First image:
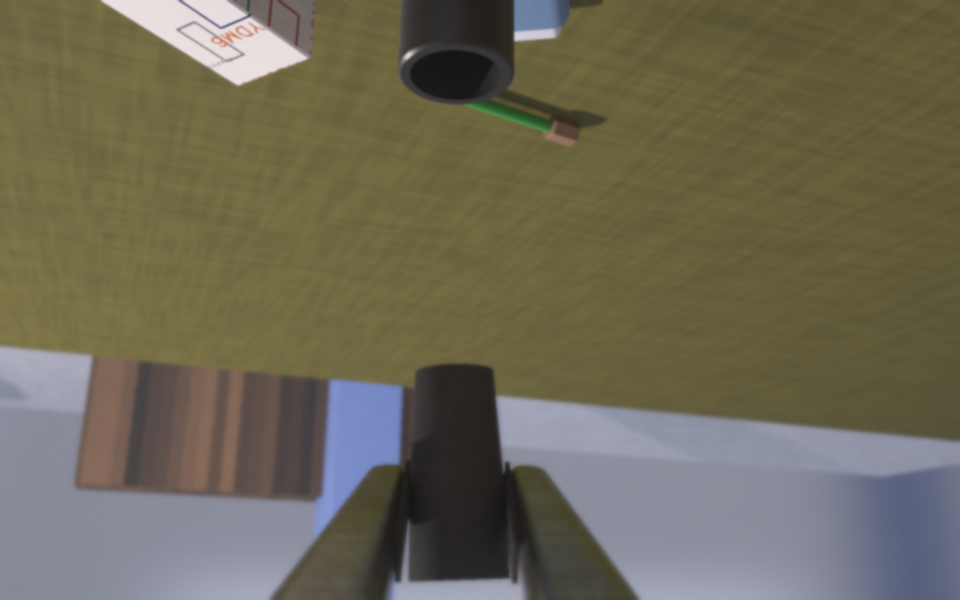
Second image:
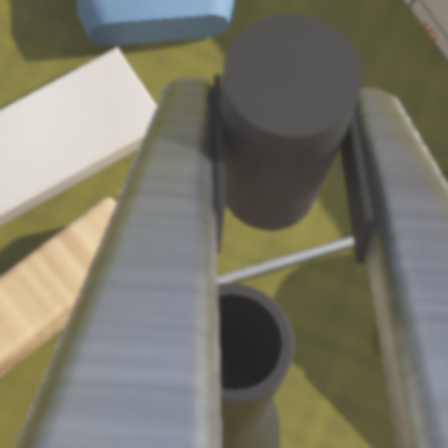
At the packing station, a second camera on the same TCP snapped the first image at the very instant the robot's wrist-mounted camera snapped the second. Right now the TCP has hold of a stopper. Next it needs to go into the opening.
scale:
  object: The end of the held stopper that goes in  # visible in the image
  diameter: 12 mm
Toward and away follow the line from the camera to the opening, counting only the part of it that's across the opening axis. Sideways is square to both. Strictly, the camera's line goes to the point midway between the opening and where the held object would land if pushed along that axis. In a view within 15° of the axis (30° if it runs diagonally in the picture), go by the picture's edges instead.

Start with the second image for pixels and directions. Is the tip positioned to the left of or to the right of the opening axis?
left
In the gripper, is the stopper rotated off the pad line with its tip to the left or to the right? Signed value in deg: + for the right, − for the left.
2
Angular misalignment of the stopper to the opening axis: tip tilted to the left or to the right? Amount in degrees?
right, 3 degrees
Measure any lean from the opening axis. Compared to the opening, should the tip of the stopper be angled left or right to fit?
Left.
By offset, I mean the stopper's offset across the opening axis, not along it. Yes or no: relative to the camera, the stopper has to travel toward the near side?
Yes
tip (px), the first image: [454, 371]
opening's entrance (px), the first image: [456, 76]
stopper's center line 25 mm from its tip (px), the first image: [459, 570]
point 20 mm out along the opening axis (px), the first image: [453, 209]
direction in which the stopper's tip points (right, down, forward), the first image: [-0.03, -0.96, 0.28]
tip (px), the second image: [268, 186]
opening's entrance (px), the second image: [233, 341]
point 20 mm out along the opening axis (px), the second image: [250, 298]
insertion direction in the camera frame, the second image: [-0.03, 0.42, 0.91]
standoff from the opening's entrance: 40.3 mm
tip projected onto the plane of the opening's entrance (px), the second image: [230, 292]
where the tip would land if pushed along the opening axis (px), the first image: [460, 100]
